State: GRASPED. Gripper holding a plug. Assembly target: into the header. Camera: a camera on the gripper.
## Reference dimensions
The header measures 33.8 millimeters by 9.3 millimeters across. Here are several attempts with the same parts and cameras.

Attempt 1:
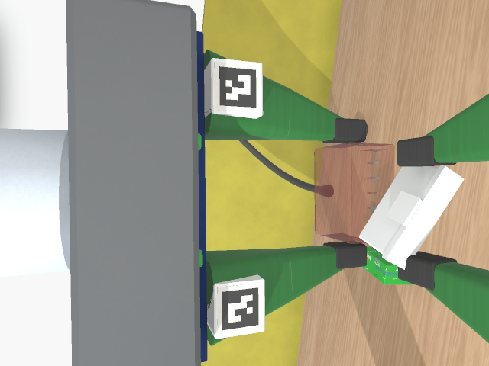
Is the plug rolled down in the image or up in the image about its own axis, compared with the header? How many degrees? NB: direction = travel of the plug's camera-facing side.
27° up

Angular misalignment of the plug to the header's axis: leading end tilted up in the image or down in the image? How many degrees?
13° up

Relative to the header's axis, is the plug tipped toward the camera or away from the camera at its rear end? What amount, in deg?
7° toward

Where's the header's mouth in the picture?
(380, 193)

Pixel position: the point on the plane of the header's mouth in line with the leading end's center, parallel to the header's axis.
(378, 202)

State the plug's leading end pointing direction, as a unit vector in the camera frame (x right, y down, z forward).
[-0.21, -0.23, 0.95]

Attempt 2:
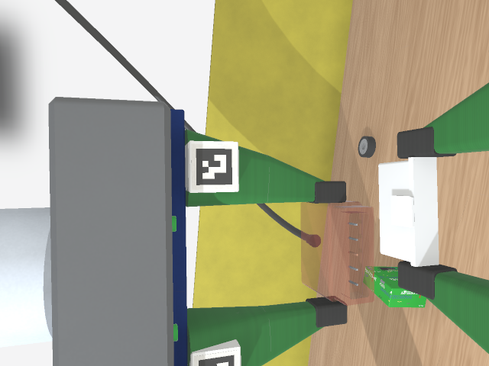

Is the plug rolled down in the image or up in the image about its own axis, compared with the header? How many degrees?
0°

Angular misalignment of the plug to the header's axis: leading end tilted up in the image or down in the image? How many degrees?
1° down

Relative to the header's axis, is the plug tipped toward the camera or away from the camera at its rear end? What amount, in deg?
3° toward

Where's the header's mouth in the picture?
(359, 255)

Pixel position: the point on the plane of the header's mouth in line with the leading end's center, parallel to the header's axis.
(369, 206)

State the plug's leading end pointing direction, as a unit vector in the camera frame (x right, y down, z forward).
[-0.26, 0.02, 0.97]

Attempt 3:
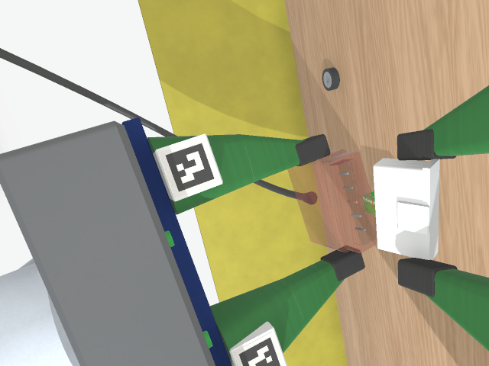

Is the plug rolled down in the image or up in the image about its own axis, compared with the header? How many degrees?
0°

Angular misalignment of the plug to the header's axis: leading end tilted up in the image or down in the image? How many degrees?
4° up

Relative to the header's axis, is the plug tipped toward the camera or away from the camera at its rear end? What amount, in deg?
25° away

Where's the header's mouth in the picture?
(359, 202)

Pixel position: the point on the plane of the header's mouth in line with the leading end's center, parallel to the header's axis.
(358, 202)

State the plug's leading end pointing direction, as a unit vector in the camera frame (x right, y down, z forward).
[-0.71, -0.12, 0.69]

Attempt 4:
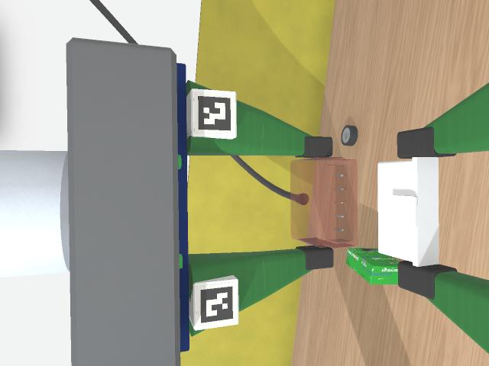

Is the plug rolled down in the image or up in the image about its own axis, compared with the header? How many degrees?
0°

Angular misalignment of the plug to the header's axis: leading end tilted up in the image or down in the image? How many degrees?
0°

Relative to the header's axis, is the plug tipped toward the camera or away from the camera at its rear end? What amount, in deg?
0°

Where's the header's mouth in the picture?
(344, 203)

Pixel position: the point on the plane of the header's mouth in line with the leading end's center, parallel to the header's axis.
(344, 203)

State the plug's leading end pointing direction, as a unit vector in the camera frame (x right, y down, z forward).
[-0.35, -0.01, 0.94]

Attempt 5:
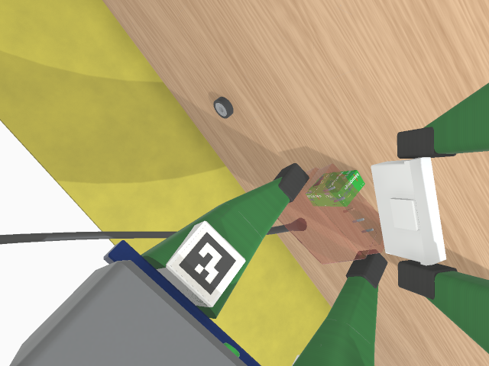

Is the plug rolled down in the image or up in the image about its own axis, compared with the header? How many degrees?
31° up

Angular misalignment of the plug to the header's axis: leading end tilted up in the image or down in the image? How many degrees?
15° up

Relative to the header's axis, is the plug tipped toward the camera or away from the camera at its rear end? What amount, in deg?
13° toward

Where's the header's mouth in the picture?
(356, 207)

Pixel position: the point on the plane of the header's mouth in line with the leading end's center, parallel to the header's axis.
(362, 214)

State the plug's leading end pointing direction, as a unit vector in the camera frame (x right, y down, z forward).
[-0.35, -0.01, 0.94]

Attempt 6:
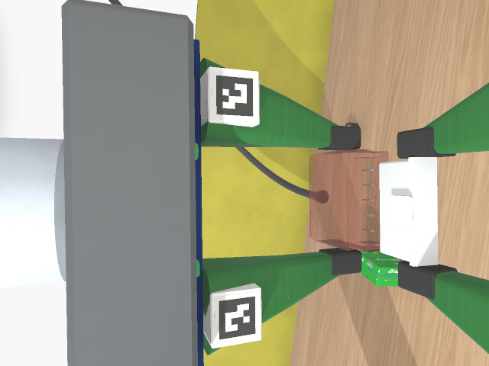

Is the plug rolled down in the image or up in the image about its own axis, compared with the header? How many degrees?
0°

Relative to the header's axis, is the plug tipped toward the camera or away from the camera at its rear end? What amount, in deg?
9° toward

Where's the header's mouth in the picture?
(375, 200)

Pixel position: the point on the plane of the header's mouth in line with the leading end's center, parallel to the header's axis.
(375, 206)

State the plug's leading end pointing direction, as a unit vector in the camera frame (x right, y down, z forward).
[-0.23, 0.00, 0.97]

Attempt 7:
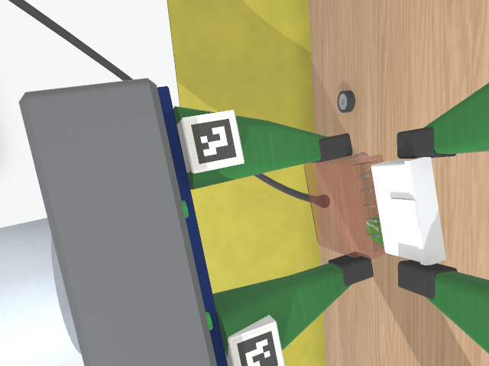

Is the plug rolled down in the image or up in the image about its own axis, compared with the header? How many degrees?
0°

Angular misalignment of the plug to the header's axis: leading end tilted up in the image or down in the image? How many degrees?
0°

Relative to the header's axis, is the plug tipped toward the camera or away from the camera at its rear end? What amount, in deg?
0°

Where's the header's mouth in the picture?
(376, 206)

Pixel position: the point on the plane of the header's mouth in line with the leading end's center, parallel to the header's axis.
(376, 206)

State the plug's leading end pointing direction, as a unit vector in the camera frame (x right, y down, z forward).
[-0.36, -0.01, 0.93]

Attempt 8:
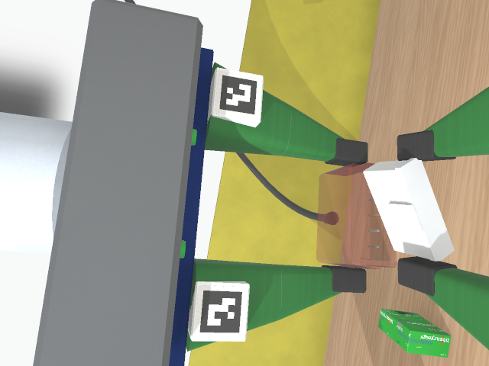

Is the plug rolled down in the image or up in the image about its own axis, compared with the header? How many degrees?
33° down

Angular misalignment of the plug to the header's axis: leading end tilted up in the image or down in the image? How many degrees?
9° up

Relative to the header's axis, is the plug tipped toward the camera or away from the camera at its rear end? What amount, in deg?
4° away

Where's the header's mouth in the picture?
(381, 214)

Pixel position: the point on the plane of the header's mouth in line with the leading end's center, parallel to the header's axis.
(381, 207)

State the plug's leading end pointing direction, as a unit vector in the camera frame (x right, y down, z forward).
[-0.35, -0.01, 0.94]
